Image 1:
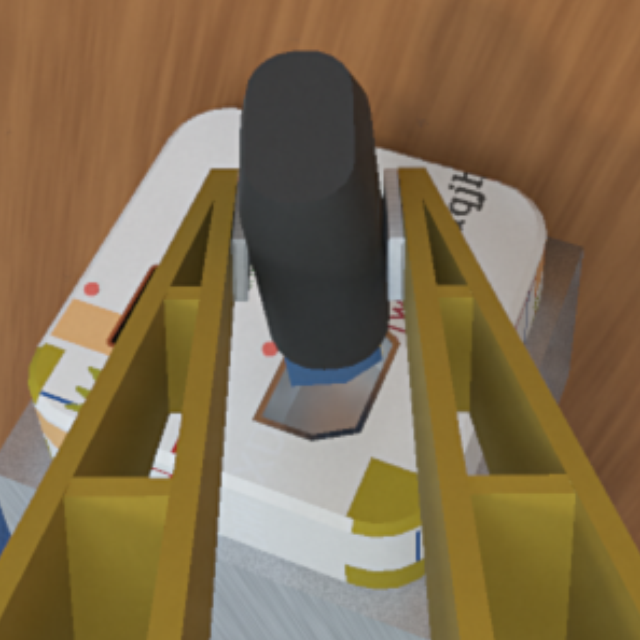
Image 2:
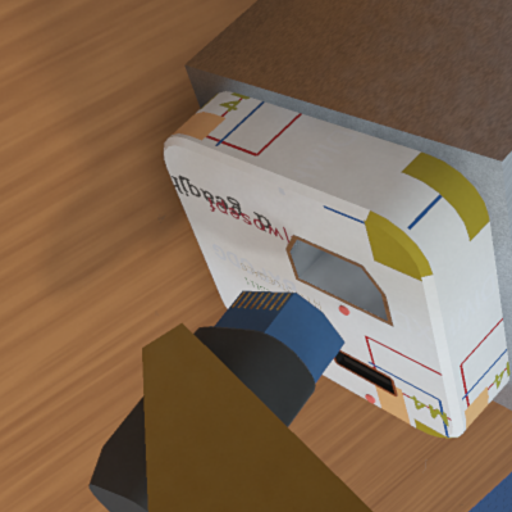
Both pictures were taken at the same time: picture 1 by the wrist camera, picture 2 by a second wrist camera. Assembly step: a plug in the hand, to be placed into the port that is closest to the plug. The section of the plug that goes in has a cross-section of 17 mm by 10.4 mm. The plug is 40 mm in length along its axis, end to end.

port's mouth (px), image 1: [332, 371]
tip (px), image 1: [335, 316]
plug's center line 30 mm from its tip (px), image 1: [309, 177]
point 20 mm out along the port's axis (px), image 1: [325, 271]
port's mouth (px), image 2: [335, 276]
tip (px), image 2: [287, 314]
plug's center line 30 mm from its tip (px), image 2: [172, 463]
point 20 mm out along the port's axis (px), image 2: [249, 362]
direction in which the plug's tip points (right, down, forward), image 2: [0.64, -0.69, 0.33]
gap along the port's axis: 10 mm
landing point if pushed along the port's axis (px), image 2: [328, 271]
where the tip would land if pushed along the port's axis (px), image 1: [338, 364]
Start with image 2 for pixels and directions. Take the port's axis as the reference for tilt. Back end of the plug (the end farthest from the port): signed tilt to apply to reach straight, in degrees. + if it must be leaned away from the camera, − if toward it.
4°
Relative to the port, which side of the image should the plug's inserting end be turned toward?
Right
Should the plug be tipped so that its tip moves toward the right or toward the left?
Its tip should move toward the right.
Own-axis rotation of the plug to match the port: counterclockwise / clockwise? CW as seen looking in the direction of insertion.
clockwise
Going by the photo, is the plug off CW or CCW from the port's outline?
It's off 23° CCW.
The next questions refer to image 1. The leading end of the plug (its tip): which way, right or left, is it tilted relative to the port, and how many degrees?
Right, 3°
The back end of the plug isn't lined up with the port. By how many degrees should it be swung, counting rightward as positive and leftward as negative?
+3°
